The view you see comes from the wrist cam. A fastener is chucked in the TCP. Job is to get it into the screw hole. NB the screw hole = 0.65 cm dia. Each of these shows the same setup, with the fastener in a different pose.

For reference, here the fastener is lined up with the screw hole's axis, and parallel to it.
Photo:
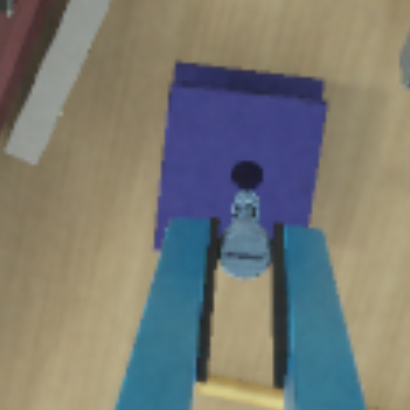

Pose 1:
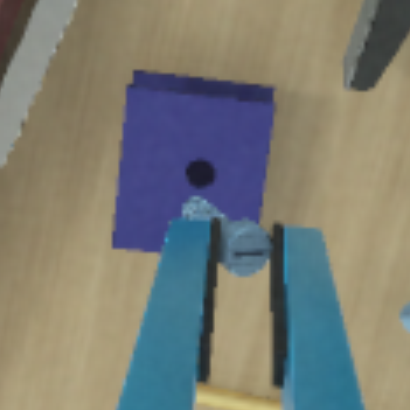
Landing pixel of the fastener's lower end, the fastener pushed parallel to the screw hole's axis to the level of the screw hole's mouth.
[200, 163]

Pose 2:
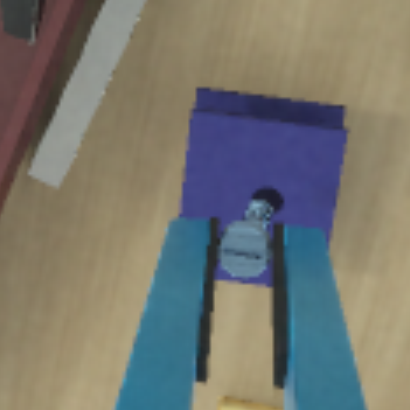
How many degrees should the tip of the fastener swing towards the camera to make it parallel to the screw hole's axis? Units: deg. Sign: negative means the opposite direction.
6
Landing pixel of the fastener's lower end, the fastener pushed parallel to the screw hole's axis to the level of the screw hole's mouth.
[262, 186]

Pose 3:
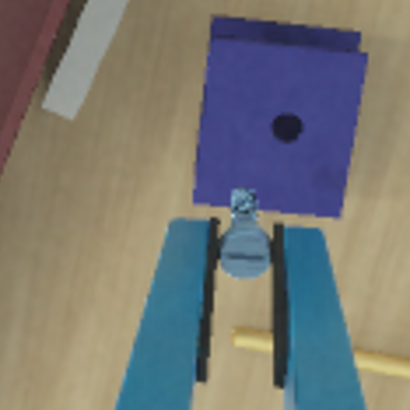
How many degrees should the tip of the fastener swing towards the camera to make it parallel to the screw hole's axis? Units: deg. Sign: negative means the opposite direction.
0
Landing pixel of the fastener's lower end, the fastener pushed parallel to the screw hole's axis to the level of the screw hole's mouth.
[242, 162]
